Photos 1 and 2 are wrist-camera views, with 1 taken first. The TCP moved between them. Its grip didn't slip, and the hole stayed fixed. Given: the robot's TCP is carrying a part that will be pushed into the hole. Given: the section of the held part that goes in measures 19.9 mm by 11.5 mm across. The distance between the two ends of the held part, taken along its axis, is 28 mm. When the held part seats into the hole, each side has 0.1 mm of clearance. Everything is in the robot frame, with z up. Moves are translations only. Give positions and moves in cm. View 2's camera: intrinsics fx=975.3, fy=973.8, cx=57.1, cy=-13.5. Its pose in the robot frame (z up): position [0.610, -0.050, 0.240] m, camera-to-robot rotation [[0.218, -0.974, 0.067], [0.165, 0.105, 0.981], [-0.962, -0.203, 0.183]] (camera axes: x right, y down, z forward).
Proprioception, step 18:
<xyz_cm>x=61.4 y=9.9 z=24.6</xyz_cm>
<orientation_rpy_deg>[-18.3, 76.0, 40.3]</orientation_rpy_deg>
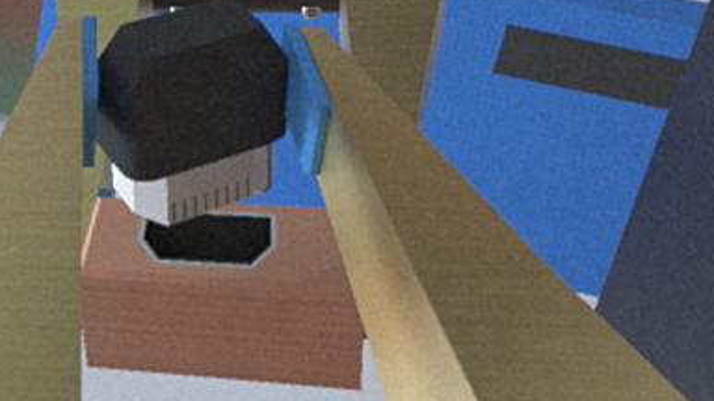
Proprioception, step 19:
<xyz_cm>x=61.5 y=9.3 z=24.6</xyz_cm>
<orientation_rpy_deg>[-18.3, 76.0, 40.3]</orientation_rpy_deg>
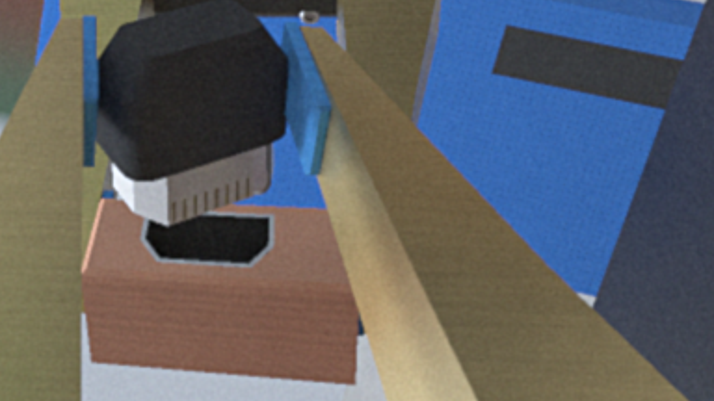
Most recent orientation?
[-18.3, 76.0, 40.3]
